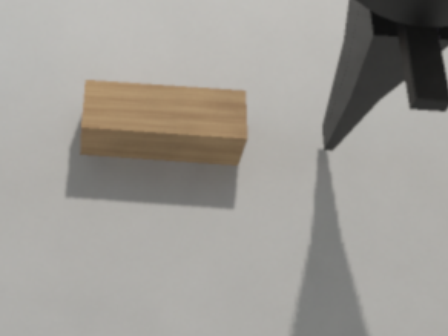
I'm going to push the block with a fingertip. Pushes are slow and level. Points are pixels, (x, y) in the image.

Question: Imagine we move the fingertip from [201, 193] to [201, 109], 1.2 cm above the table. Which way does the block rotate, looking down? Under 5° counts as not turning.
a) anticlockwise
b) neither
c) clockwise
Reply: a
